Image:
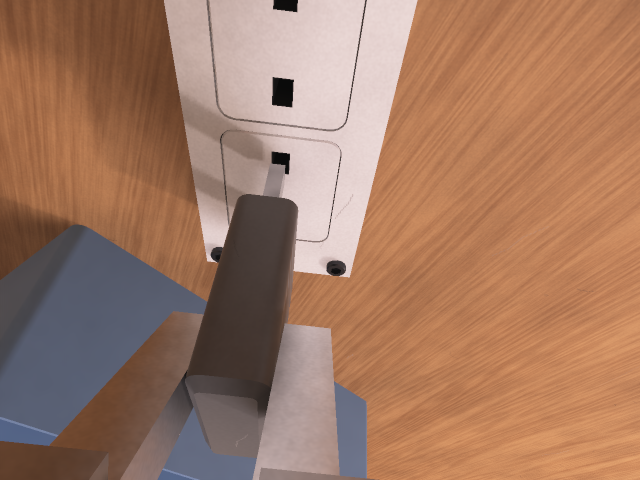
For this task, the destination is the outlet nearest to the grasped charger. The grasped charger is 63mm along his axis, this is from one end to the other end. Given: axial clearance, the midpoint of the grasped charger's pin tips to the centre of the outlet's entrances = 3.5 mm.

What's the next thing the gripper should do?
It's lined up and straight, so push it straight in.
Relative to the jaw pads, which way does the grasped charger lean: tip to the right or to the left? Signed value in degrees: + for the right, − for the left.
0
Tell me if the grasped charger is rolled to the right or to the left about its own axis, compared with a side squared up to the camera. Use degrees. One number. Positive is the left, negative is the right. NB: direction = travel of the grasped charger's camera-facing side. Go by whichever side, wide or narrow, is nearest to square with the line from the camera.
7
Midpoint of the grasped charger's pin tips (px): [277, 202]
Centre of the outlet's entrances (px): [279, 192]
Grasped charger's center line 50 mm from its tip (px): [244, 365]
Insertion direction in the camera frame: [0.07, -0.75, 0.66]
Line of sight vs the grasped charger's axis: 44°
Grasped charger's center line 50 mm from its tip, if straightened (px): [244, 364]
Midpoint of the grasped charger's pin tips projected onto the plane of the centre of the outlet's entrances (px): [278, 193]
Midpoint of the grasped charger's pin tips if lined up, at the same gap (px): [277, 201]
